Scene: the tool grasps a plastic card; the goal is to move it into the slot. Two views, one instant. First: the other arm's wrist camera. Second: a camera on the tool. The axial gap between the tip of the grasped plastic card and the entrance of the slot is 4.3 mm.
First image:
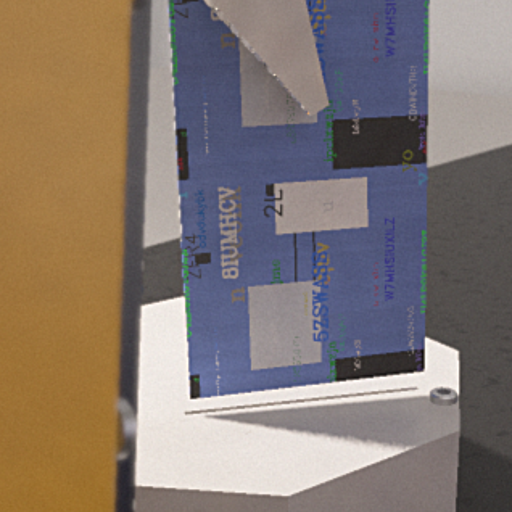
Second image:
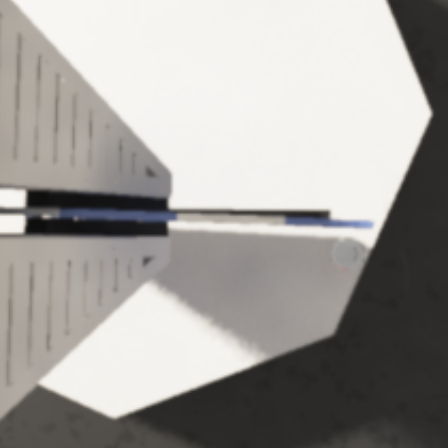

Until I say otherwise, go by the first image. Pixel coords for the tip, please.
(310, 385)
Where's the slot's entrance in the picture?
(305, 400)
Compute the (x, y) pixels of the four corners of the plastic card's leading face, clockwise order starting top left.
(196, 397), (417, 371), (418, 372), (196, 399)
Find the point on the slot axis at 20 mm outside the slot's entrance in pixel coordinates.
(305, 317)
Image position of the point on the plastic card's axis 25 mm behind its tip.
(308, 279)
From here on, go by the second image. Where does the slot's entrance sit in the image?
(188, 212)
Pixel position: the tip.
(190, 220)
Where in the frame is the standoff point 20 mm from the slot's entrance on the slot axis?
(180, 211)
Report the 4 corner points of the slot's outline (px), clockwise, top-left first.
(53, 206), (328, 209), (328, 218), (53, 215)
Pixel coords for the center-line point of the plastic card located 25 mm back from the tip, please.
(175, 219)
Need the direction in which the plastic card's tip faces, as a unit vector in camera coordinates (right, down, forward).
[0.14, -0.02, 0.99]
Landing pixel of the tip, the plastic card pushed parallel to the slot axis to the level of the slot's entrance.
(192, 220)
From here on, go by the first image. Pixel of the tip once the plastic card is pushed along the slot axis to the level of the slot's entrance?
(310, 402)
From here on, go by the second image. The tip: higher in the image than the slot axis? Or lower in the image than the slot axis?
Lower
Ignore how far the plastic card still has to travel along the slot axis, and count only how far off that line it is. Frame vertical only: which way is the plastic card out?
Toward the bottom
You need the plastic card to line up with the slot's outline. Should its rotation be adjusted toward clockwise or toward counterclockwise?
It should be adjusted toward counterclockwise.
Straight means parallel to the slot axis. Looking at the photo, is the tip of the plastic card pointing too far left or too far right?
It's pointing too far right.
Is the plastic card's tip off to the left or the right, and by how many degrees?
The right, 1.6°
